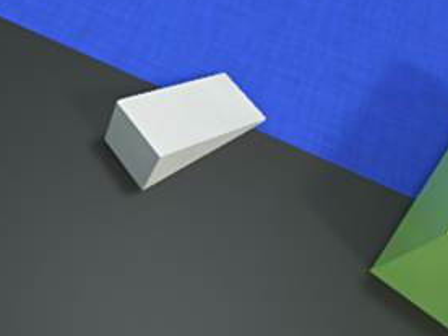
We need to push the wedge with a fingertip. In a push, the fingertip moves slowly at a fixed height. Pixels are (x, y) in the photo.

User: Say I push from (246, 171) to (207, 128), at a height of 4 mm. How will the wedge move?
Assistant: It slides, and turns counterclockwise by about 20° (seen from above).
